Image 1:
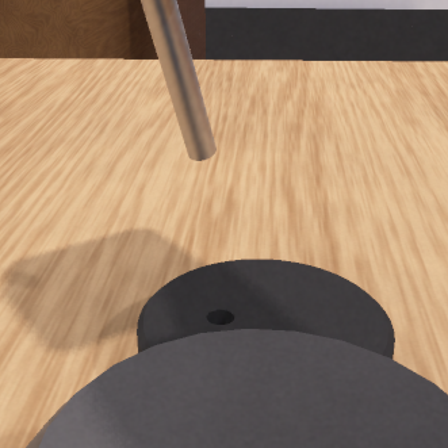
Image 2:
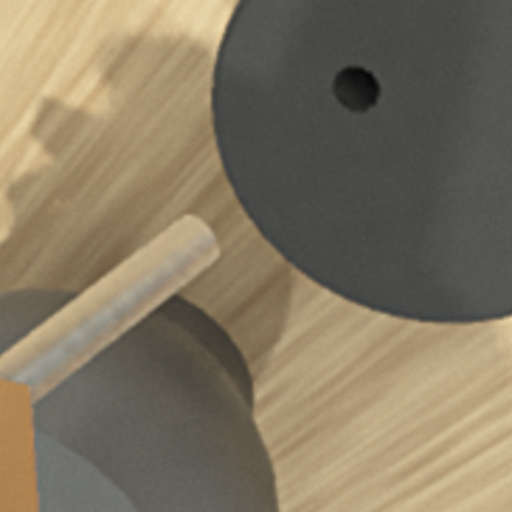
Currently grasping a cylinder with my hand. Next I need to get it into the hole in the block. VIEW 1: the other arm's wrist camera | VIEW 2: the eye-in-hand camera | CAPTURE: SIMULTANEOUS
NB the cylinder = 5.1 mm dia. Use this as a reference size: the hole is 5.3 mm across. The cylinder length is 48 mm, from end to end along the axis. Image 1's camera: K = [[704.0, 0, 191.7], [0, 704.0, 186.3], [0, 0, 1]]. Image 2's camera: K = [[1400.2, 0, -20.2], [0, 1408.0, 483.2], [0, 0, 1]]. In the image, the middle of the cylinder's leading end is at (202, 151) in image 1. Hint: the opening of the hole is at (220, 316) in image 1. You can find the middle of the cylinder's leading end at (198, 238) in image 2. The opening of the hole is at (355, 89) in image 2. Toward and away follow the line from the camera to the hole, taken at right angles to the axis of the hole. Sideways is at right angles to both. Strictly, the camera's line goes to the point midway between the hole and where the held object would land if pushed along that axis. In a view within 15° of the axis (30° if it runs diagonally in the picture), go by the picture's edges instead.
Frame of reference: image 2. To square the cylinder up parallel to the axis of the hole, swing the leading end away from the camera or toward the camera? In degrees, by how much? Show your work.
Leading end at (198, 238)
20 mm back along its center line: (43, 359)
If it were straight, that would be at (101, 358)
The difference has a component of 49.3 px away from the camera
At about 7.95 px/mm, that's 49.3 / 7.95 = 6.2 mm
Its back end leans asin(6.2 / 20) = 18° that way, so its leading end points toward the camera
=> 18° away
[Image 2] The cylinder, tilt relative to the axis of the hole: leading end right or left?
right
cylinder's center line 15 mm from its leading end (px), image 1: (181, 79)
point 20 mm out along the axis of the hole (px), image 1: (220, 222)
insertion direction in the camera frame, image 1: [0.02, 0.92, 0.39]
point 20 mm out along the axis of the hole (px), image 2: (285, 179)
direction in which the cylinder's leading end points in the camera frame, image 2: [0.74, -0.59, 0.31]
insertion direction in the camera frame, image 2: [0.51, -0.61, 0.60]
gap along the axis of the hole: 34.1 mm
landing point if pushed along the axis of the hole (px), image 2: (329, 77)
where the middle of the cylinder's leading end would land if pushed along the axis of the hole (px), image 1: (204, 319)
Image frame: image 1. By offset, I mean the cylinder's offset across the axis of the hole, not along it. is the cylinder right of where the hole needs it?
no
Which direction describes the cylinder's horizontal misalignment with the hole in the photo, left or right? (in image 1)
Left
